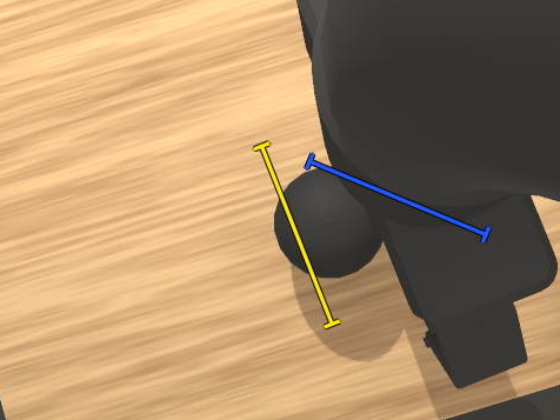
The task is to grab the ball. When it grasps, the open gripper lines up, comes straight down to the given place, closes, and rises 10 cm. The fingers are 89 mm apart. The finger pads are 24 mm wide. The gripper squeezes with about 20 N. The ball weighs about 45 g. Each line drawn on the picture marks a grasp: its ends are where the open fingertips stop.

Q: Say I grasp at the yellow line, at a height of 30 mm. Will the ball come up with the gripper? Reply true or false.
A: true
